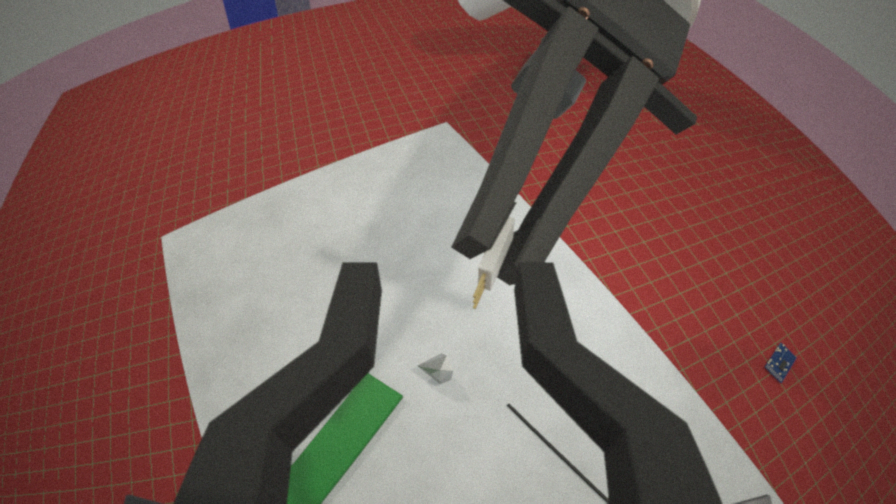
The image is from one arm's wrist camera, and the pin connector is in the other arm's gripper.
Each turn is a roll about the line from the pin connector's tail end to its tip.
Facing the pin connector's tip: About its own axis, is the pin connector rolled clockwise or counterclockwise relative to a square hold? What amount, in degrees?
counterclockwise, 27 deg
